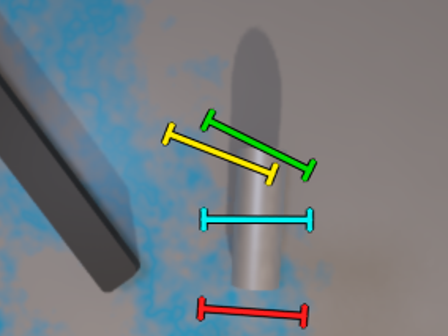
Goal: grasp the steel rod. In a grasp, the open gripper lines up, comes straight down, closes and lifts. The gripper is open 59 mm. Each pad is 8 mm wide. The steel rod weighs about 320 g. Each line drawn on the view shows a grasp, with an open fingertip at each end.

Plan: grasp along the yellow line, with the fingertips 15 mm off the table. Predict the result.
A finger hits the steel rod on the way in.
